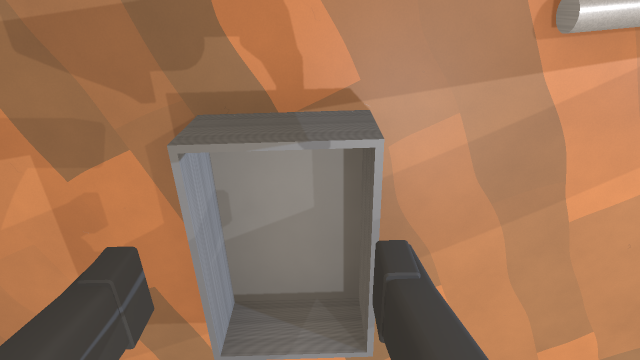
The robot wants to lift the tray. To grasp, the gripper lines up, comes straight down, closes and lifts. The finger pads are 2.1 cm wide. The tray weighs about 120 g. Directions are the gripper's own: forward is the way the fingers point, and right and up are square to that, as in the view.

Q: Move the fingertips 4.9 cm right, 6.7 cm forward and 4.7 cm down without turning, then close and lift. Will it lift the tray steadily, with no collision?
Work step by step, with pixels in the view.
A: Open fingertips: (318, 259) and (447, 256)
Their height above the table: 5.9 cm
Way in: clear.
Between the pads: nothing. They close 0.9 cm short of it.
Answer: No.
